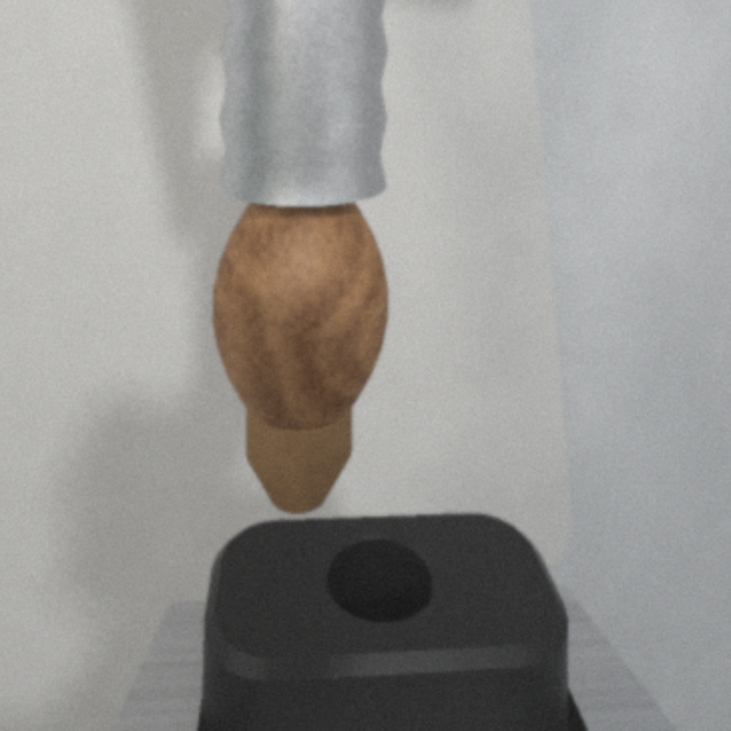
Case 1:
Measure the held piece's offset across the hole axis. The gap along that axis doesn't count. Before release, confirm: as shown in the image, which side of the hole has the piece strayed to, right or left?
Left
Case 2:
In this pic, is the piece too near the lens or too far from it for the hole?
Too near
